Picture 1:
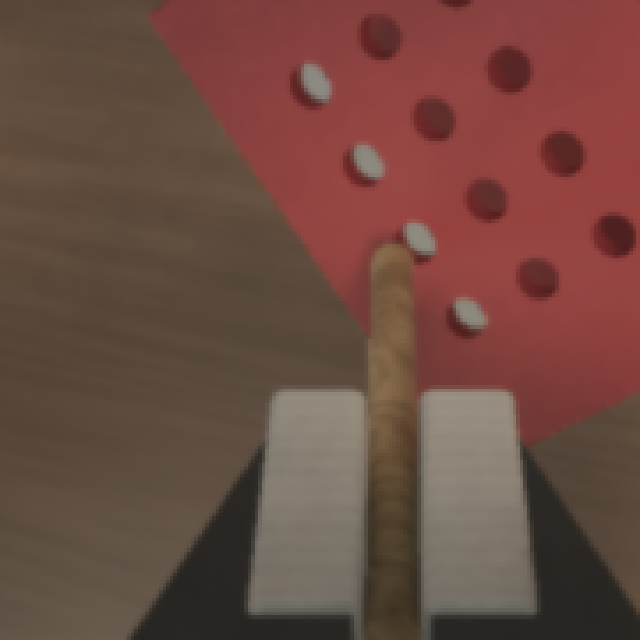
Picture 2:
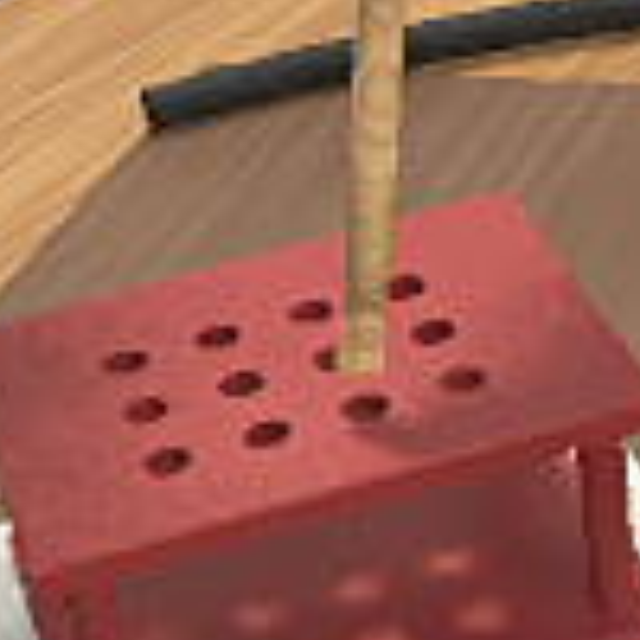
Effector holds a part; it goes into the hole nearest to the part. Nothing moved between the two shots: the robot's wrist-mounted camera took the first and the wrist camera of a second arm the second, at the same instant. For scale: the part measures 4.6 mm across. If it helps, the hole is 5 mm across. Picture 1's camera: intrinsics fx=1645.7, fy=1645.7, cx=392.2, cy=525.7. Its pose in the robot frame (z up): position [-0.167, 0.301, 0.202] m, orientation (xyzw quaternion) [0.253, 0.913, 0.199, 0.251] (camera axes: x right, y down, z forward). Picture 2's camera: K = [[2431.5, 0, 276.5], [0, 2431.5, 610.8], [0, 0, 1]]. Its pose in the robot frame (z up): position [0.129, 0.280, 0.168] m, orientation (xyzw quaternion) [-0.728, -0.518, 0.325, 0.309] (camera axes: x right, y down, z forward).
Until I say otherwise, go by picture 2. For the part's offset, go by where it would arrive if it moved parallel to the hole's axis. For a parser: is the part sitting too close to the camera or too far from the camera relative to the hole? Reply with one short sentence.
It is too close to the camera.

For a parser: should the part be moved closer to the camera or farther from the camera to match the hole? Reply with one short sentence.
It should be moved farther from the camera.

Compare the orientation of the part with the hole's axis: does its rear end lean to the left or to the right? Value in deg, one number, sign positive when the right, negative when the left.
12

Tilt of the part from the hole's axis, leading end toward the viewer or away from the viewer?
toward

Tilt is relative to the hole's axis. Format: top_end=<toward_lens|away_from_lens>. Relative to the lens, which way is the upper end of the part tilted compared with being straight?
top_end=away_from_lens
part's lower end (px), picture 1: [392, 262]
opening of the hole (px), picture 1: [415, 243]
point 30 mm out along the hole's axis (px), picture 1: [310, 350]
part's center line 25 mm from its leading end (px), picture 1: [392, 374]
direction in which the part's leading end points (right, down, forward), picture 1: [0.00, -0.58, 0.82]
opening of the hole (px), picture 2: [365, 406]
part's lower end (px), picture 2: [359, 369]
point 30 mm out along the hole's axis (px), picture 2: [322, 139]
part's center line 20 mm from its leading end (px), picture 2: [371, 168]
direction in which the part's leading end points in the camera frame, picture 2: [-0.05, 0.94, 0.33]
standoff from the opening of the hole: 5 mm
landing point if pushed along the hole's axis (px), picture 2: [366, 411]
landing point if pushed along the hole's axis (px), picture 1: [408, 246]

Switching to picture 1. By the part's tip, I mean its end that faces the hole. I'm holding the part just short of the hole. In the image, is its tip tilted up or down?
Up

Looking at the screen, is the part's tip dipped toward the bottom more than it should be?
No
